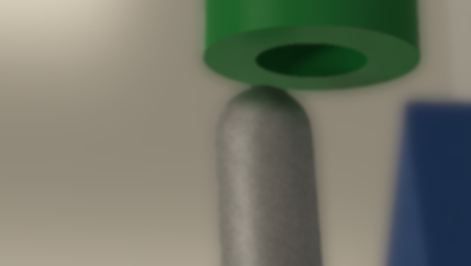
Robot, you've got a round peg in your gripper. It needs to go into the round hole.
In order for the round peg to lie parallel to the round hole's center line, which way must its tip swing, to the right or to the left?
right
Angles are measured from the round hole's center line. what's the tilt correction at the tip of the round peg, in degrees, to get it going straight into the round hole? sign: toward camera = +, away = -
-5°
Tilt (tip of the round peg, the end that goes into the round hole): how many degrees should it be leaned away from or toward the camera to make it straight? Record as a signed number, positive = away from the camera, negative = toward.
5°
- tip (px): (260, 86)
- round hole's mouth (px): (311, 60)
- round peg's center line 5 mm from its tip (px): (265, 170)
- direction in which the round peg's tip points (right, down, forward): [-0.05, -0.92, 0.38]
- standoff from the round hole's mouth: 2 mm
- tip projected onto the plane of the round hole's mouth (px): (260, 61)
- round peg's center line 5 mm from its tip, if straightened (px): (259, 169)
